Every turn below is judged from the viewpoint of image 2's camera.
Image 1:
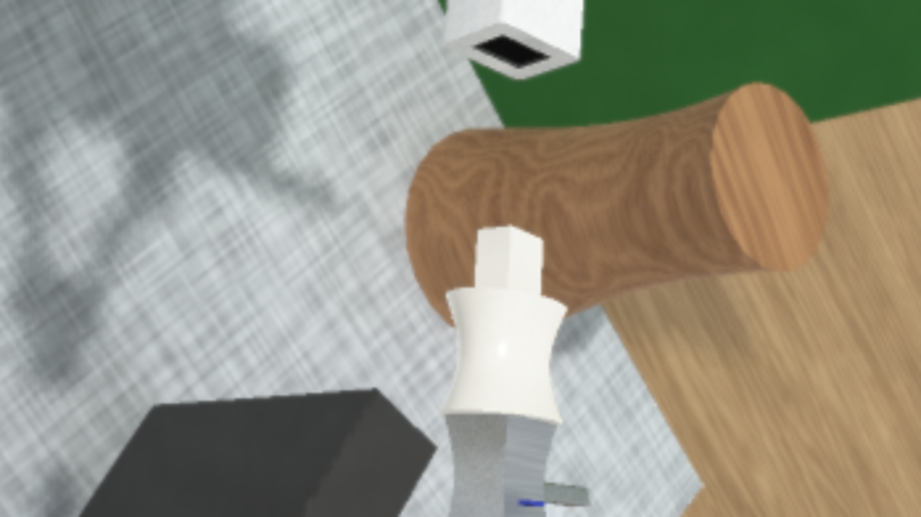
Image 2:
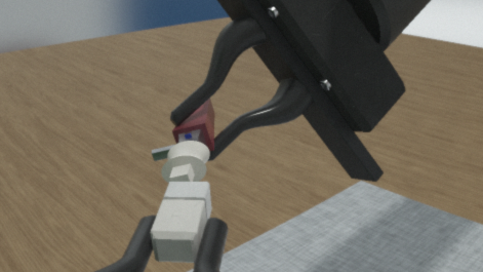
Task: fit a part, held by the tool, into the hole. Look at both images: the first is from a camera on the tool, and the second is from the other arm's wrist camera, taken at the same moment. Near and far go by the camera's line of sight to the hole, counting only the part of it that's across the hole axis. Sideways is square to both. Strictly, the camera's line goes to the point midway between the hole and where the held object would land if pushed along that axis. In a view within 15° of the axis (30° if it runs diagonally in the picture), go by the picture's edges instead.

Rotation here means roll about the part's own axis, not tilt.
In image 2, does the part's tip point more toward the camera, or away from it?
toward
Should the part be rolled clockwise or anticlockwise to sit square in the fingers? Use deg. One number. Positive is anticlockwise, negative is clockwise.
21
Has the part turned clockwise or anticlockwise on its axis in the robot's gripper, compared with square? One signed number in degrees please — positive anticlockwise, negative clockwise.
-21
